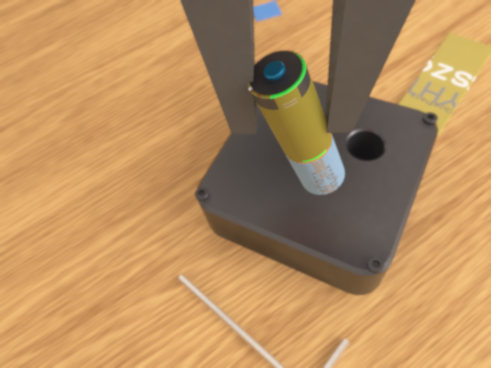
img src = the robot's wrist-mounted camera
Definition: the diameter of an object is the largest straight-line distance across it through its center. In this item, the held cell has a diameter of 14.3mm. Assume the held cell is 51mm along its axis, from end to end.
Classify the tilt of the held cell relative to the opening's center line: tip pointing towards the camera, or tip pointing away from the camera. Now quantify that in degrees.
away, 5°
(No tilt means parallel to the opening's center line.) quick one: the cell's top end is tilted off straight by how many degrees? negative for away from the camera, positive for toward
+5°
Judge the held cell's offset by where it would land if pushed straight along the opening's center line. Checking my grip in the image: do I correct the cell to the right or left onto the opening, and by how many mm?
Right, 13.8 mm
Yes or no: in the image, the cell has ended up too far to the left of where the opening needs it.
Yes
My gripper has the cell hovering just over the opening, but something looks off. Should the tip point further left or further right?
Further left.
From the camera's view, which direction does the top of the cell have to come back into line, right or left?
Right
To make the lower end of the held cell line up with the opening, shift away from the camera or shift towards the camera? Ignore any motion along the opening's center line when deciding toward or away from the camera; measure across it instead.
away
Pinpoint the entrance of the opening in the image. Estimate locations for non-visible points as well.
(365, 144)
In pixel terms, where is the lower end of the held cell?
(322, 175)
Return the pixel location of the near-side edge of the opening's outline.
(363, 159)
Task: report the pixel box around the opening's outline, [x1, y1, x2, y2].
[347, 129, 385, 159]
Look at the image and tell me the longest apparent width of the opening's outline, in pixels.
38 px
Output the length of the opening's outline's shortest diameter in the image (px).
30 px
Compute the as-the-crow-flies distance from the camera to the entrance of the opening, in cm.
19.4 cm
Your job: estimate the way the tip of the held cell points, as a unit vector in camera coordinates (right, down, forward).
[0.37, 0.46, 0.81]
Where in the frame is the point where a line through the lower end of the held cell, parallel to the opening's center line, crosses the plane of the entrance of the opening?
(318, 225)
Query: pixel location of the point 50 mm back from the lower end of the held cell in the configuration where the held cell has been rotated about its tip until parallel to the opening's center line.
(331, 59)
